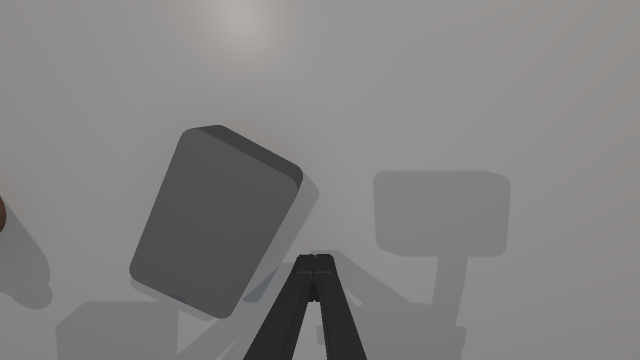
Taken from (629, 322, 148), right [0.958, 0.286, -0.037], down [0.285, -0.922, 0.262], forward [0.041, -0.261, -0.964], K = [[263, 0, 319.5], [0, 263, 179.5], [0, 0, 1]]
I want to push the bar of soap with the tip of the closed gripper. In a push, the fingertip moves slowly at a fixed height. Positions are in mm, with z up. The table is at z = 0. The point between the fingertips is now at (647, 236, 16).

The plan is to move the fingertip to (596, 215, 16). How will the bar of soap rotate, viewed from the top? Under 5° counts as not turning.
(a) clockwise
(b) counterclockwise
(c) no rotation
a

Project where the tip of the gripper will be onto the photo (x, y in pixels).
(221, 273)

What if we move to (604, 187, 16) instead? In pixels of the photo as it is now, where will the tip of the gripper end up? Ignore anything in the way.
(226, 314)

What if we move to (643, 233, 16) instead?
(306, 269)
